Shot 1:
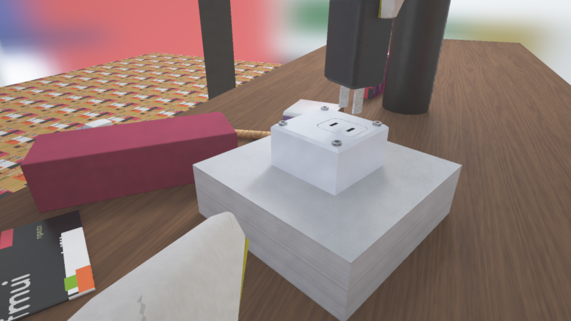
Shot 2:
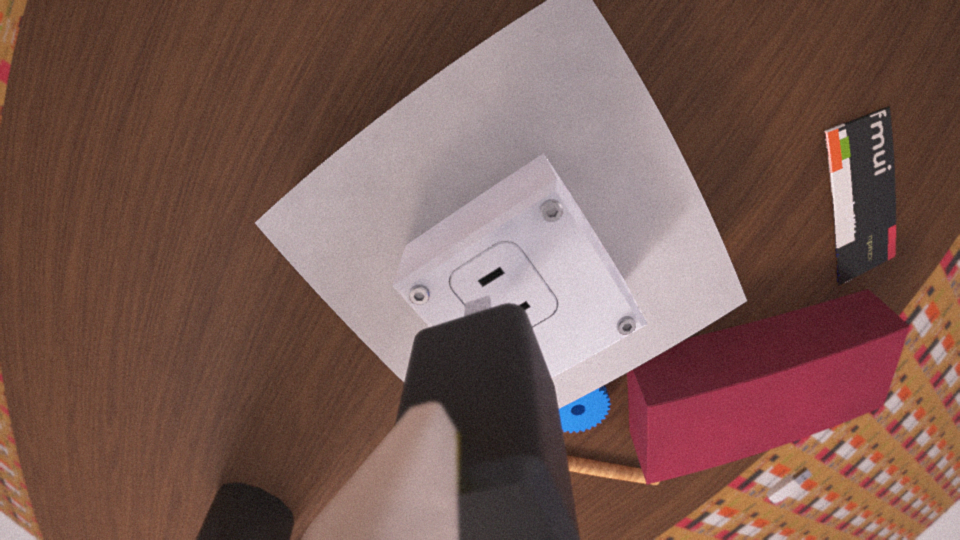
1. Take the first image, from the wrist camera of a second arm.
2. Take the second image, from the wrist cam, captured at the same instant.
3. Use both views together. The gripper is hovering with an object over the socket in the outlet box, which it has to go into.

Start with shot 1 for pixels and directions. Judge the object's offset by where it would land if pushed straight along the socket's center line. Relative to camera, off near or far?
Far
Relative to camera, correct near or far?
Near
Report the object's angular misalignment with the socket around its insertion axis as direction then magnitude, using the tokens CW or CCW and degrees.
CW 14
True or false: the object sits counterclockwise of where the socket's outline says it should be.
False.
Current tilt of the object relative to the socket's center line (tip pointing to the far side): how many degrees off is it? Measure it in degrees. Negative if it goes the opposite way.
1
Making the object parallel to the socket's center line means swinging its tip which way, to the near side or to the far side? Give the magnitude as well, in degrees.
Near side, 1 degree
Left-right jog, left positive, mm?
4 mm
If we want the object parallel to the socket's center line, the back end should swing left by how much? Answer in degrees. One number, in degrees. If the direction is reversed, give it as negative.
1
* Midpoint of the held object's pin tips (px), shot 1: [349, 110]
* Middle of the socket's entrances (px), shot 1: [342, 127]
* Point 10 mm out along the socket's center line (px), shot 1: [343, 111]
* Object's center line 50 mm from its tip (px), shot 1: [359, 22]
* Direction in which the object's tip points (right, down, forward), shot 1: [-0.02, 0.88, 0.47]
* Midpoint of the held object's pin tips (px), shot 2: [487, 321]
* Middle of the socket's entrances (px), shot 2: [504, 294]
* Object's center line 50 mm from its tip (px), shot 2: [486, 475]
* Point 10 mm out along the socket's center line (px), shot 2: [506, 313]
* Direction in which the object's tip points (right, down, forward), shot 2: [0.01, -0.44, 0.90]
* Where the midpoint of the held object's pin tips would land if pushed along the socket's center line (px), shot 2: [486, 301]
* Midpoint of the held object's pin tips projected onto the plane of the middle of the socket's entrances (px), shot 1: [348, 125]
